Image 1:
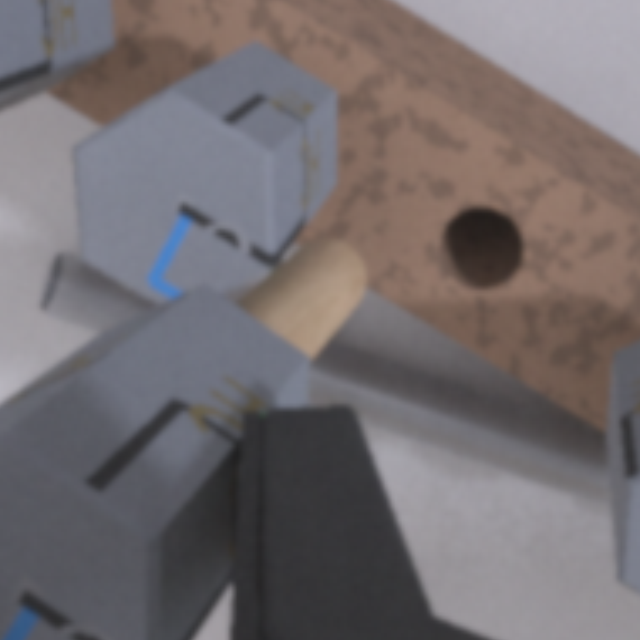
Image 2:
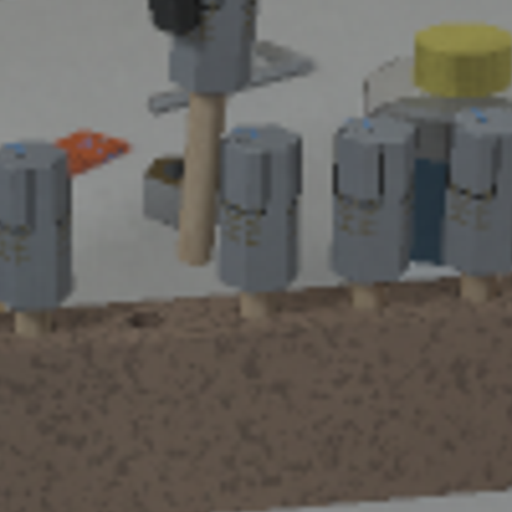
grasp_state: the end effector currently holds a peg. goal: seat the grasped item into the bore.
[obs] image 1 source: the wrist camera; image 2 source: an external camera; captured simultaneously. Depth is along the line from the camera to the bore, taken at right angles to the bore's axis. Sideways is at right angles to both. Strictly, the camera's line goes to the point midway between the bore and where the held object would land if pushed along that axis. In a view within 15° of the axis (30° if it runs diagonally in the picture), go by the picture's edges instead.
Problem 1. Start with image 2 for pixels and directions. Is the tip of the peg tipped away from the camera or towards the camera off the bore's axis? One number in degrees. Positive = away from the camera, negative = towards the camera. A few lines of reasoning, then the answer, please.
If it were straight, the peg would be seen about 67° from end-on
It's seen about 67° from end-on
Its rear end leans 67 - 67 = 0°
So: 0

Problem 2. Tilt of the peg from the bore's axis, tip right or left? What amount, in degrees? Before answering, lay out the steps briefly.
Tip at x=194, y=258
50 mm back along its center line: x=212, y=51
If it were straight, that would be at x=195, y=51
The difference has a component of 17.1 px right
At about 4.48 px/mm, that's 17.1 / 4.48 = 3.8 mm
Its rear end leans asin(3.8 / 50) = 4° that way, so its tip points left
So: left, 4 degrees

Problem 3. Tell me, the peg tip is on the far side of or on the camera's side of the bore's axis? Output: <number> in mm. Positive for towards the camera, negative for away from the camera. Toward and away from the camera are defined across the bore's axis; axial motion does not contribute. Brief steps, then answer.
Image 2: tip at x=194, y=258, bore at x=146, y=319
Image 1: tip at x=326, y=278, bore at x=480, y=249
Let g be the gap along the axis, d the offset away from image 2's camera, and s the offset to the right in image 2
s ≈ 11.3 mm
In image 2 it looks 14.1 mm out along the axis: 0.91 g + 0.42 d = 14.1
In image 1 it looks 6.2 mm out along the axis: 0.25 g + 0.84 d - 0.47 s = 6.2
Solving: g = 10.6 mm, d = 10.5 mm
So: -10.5
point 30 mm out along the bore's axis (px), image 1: x=462, y=331
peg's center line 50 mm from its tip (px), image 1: x=174, y=432
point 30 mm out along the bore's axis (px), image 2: x=145, y=198
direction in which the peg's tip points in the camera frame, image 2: [-0.05, 0.87, 0.49]
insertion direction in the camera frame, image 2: [0.03, 0.87, 0.49]
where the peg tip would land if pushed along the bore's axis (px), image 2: x=194, y=300
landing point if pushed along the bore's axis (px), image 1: x=341, y=252
